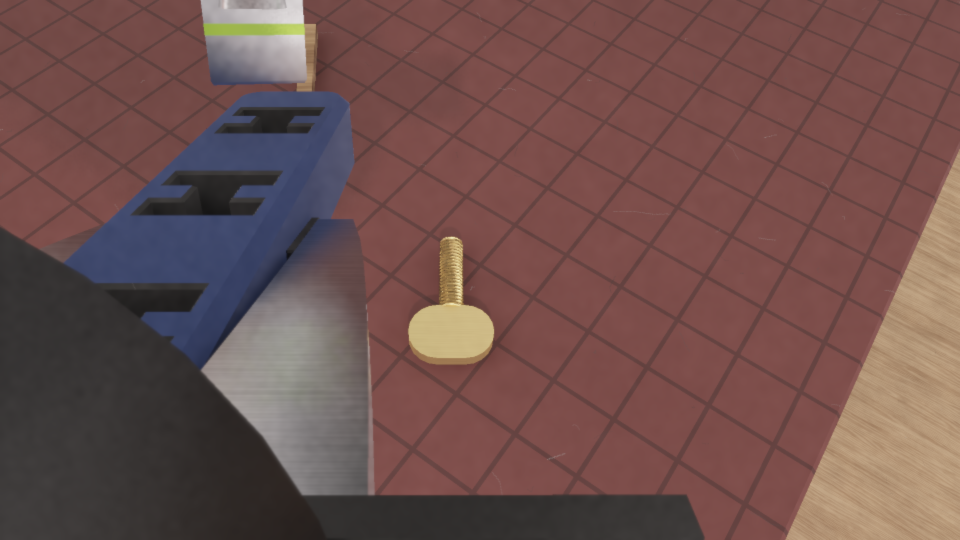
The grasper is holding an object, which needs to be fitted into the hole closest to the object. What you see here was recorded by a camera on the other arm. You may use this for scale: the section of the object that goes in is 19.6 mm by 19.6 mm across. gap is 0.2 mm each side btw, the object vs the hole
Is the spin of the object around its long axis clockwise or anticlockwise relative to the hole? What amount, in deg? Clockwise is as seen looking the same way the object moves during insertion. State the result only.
18 degrees anticlockwise
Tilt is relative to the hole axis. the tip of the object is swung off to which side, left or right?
left
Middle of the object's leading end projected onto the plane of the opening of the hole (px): (265, 128)
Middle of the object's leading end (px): (257, 73)
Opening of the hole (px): (272, 119)
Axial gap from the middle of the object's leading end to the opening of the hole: 12.6 mm
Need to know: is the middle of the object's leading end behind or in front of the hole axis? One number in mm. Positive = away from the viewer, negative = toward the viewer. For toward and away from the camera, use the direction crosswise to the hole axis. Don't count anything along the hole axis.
-6.5
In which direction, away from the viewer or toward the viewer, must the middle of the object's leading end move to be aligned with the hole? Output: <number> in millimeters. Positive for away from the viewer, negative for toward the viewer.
6.5
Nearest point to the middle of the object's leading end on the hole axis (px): (265, 66)
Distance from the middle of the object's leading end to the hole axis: 6.8 mm
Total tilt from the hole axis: 3 degrees
